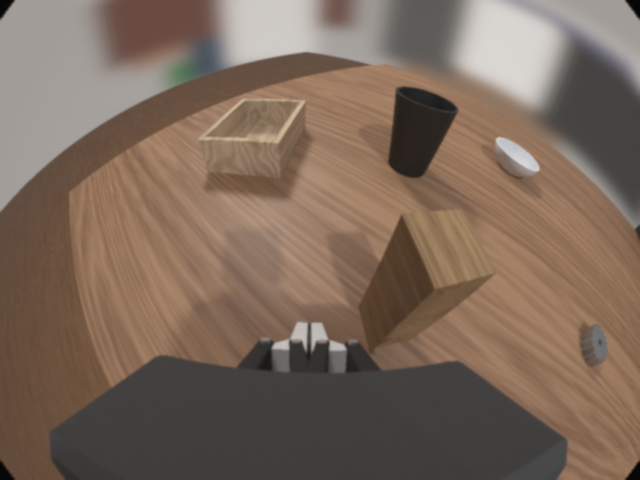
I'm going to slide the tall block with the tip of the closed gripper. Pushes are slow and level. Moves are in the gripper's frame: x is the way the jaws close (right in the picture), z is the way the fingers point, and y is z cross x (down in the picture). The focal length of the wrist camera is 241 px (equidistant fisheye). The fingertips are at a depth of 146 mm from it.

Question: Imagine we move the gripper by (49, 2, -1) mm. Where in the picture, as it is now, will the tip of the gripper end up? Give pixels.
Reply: (384, 335)

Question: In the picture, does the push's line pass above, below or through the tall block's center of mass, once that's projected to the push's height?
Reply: Below it

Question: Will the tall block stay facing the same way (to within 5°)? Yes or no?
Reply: No
